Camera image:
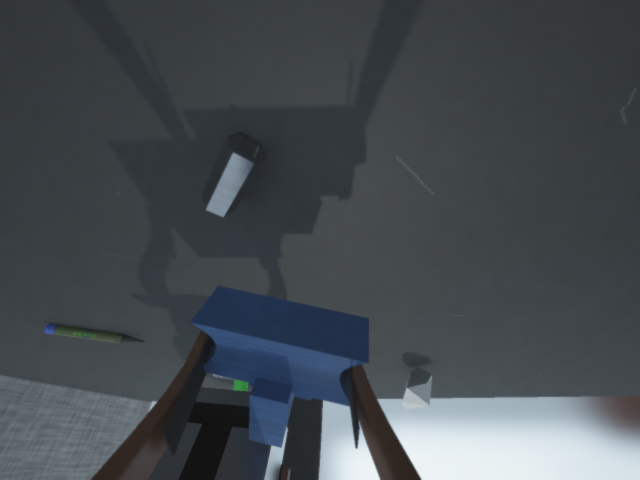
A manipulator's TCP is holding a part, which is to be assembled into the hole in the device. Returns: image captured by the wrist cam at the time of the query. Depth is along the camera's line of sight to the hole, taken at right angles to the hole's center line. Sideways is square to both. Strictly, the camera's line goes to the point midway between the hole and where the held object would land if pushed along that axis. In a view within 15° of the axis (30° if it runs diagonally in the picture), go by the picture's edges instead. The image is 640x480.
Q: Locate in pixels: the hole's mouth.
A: [210, 442]
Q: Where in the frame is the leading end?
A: [276, 406]
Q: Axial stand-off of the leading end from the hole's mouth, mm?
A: 4.2 mm
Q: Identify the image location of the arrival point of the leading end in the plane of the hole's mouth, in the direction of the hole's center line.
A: [277, 412]
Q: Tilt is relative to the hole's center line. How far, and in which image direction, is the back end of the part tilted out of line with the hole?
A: 8° to the right
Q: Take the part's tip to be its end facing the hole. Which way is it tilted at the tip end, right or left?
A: left
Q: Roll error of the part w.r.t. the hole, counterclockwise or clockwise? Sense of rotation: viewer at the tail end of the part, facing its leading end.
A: Clockwise
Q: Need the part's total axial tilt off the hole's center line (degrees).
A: 9 deg
